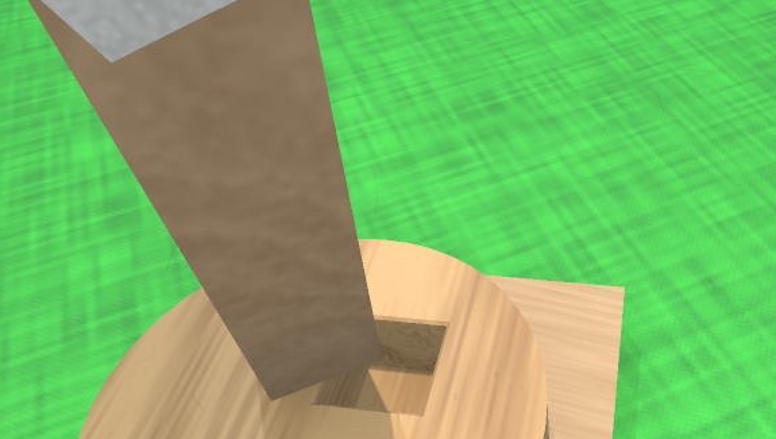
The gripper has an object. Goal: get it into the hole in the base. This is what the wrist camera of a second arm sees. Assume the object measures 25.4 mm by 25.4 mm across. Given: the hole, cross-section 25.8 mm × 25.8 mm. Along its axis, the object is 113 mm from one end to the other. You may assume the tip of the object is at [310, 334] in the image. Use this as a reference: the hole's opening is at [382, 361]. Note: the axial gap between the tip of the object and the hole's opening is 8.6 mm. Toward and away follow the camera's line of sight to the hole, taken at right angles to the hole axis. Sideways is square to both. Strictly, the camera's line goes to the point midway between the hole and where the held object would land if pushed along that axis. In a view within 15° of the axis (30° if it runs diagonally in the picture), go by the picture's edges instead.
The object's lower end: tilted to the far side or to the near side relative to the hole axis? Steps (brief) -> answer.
If it were straight, the object would be seen about 42° from end-on
It's seen about 31° from end-on
Its rear end leans 42 - 31 = 11° to the near side, so its lower end points to the far side
Answer: far side

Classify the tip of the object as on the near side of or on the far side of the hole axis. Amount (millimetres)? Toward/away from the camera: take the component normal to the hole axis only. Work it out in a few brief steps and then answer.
Lower end at [310, 334], hole at [382, 361]
Gap along the axis ≈ 8.6 mm
Pushed straight in, it lands at [321, 355]
Its miss has a component of 29.9 px to the far side
Scale that way ≈ 3.21 px/mm
Offset = 29.9 / 3.21 = 9.3 mm
Answer: far side, 9.3 mm

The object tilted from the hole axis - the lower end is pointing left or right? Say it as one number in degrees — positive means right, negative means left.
-4
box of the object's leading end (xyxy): [239, 275, 382, 401]
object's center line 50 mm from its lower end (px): [254, 190]
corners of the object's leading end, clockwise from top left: [239, 310], [344, 275], [382, 358], [271, 401]
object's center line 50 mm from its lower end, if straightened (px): [219, 162]
